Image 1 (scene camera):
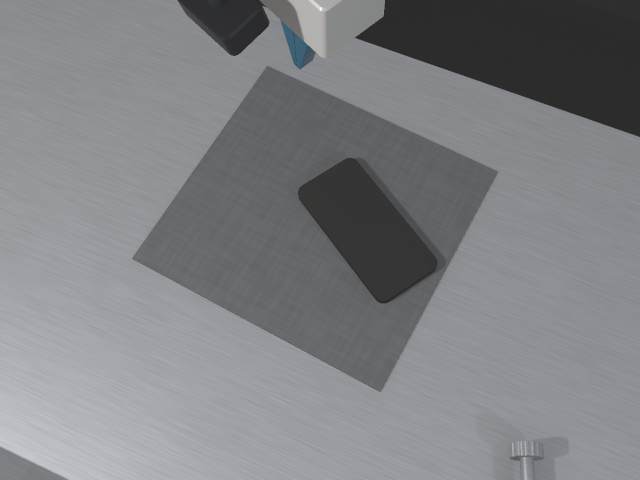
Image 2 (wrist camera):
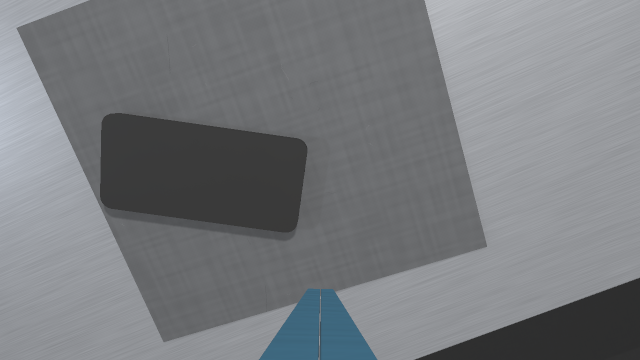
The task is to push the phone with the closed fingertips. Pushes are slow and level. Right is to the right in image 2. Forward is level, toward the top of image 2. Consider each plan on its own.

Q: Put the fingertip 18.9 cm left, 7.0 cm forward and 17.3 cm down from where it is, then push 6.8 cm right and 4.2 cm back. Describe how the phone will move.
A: It slides along with almost no turn.

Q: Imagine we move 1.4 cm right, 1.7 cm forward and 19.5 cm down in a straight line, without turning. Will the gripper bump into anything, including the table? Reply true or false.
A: true

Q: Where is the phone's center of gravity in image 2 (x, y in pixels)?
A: (203, 173)

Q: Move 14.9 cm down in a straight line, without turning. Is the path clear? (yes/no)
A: yes

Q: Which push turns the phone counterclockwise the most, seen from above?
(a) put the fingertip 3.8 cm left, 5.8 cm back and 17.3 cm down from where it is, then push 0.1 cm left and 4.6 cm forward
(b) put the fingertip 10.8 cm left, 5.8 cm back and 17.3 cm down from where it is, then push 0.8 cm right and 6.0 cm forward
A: (a)

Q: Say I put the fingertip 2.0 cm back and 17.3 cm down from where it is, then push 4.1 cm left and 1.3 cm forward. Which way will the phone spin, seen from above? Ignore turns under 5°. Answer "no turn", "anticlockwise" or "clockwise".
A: no turn
